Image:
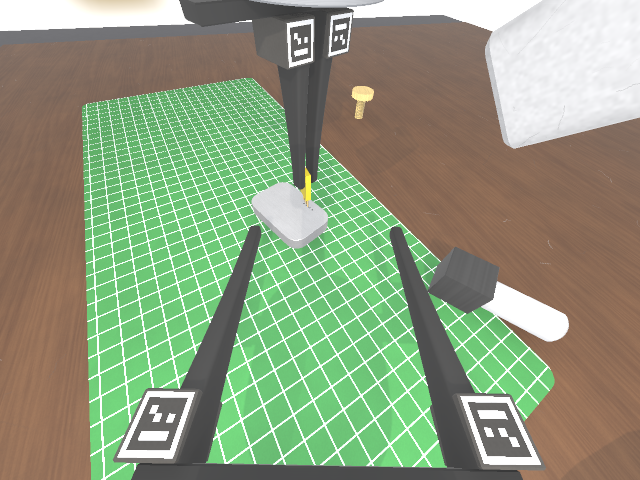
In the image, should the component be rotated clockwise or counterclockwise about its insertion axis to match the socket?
counterclockwise
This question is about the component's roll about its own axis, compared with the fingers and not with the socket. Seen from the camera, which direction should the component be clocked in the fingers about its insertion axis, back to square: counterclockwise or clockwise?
counterclockwise
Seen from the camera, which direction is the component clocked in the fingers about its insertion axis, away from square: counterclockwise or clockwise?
clockwise
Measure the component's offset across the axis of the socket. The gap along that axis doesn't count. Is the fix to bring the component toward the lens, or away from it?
Toward the lens, 4.1 mm.
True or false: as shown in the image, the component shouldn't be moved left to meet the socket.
True
